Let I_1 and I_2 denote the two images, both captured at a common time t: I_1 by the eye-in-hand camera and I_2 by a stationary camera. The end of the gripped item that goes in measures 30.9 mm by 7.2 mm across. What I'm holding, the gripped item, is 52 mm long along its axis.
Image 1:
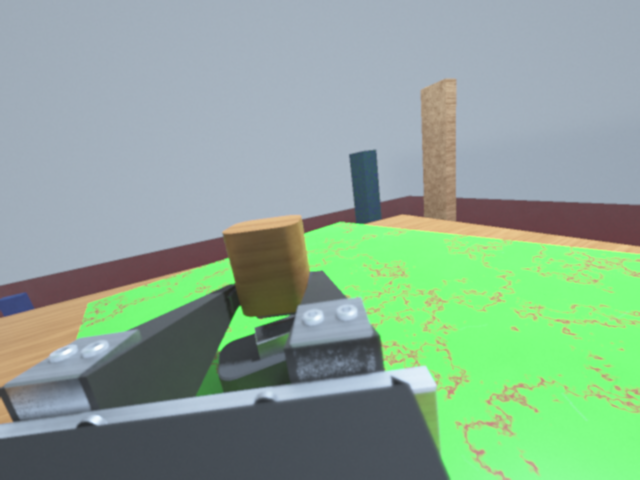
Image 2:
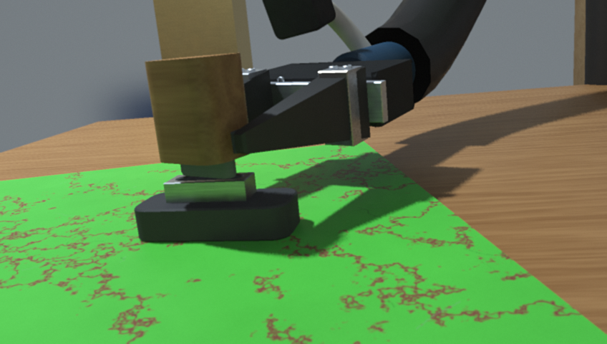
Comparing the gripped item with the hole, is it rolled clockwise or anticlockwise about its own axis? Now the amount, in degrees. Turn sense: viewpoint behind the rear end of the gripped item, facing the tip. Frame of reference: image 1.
21° clockwise
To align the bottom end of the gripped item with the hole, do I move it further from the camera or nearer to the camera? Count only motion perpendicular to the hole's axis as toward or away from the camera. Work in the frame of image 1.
Nearer
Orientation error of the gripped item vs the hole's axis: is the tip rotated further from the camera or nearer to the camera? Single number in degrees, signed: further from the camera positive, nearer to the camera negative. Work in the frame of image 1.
0
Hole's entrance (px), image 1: [291, 322]
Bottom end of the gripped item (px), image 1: [282, 312]
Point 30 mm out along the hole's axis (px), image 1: [281, 271]
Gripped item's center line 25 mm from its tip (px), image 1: [273, 272]
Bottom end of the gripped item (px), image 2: [208, 175]
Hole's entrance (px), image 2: [209, 177]
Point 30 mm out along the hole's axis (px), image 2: [200, 113]
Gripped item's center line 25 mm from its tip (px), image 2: [201, 119]
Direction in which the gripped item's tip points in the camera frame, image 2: [0.09, 0.97, 0.23]
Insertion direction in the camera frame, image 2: [0.09, 0.97, 0.23]
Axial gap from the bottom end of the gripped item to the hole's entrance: 2.9 mm
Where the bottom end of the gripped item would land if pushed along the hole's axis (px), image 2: [209, 181]
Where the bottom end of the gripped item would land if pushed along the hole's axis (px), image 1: [283, 317]
